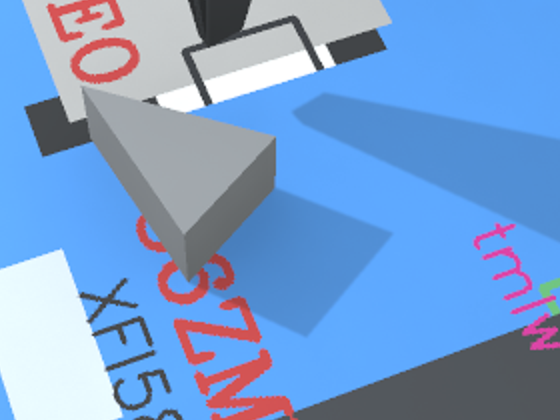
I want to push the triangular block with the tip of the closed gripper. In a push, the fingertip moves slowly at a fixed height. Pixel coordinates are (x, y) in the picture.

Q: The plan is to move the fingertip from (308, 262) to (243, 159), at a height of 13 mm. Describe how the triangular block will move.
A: It slides, and turns counterclockwise by about 25° (seen from above).
